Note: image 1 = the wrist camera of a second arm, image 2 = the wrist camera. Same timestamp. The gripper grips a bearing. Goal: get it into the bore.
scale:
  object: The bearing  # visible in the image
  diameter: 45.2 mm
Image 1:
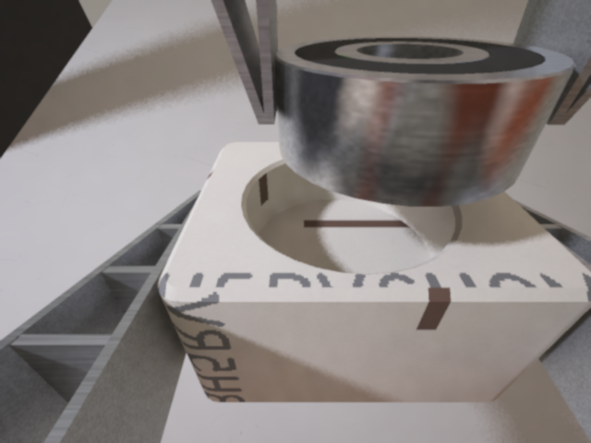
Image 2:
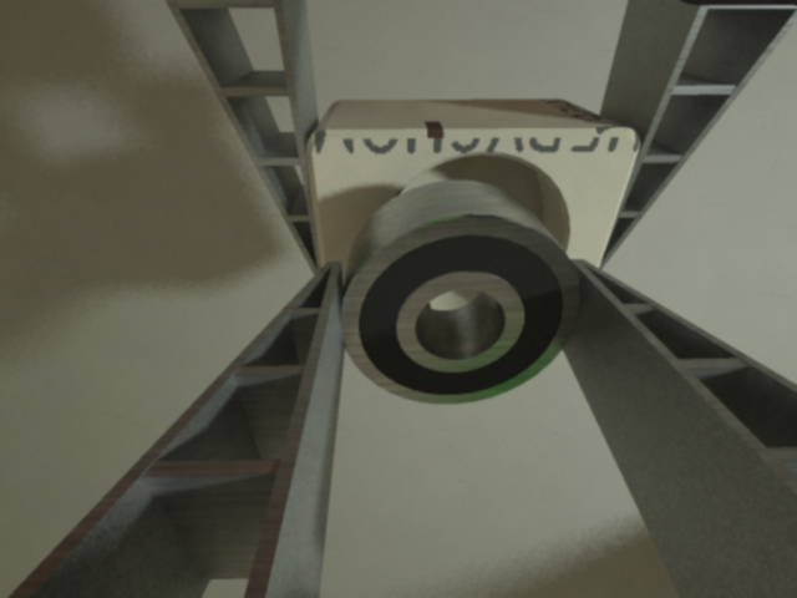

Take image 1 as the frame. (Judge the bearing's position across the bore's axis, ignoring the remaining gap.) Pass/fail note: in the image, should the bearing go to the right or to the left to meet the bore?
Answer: To the left
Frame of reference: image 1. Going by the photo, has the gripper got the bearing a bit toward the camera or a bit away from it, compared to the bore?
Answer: A bit away from the camera, 2.9 mm.
